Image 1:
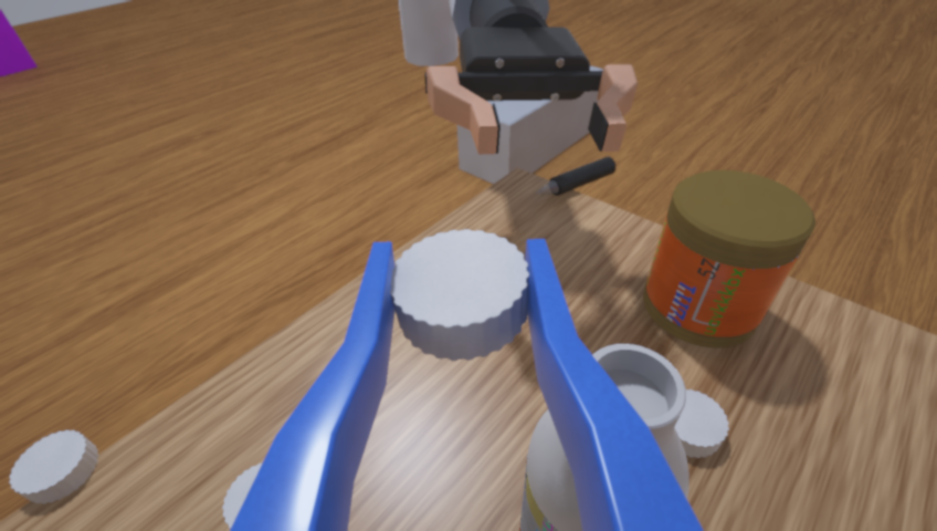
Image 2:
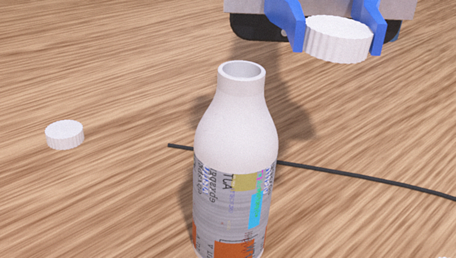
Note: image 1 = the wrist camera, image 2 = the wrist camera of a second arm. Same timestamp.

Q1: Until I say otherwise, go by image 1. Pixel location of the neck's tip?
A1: [634, 382]

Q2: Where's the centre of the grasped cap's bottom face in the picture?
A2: [462, 307]

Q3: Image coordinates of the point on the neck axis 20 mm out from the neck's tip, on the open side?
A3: [653, 328]

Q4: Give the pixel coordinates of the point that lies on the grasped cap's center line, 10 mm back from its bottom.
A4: [458, 276]

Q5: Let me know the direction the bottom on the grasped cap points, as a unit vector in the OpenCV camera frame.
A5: [0.08, 0.74, 0.67]

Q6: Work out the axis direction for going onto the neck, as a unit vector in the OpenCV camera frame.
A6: [0.03, 0.74, 0.67]

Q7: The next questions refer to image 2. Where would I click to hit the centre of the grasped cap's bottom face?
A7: [332, 49]

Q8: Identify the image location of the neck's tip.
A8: [241, 69]

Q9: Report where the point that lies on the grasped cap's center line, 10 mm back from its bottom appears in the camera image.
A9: [338, 28]

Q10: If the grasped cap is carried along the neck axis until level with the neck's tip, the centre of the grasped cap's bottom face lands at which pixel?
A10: [325, 84]

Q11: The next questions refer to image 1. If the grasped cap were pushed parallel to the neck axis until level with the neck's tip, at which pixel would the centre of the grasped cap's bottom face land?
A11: [465, 354]

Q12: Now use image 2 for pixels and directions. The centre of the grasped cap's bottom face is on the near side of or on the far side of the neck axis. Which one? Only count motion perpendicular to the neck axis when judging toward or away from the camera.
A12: Near side

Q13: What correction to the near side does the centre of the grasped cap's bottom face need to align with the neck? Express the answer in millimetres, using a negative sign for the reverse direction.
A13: -6.0

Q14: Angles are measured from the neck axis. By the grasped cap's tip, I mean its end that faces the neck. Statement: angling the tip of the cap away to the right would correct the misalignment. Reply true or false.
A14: true

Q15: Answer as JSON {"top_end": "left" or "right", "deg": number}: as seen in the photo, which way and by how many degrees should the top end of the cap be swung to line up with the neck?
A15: {"top_end": "left", "deg": 3}
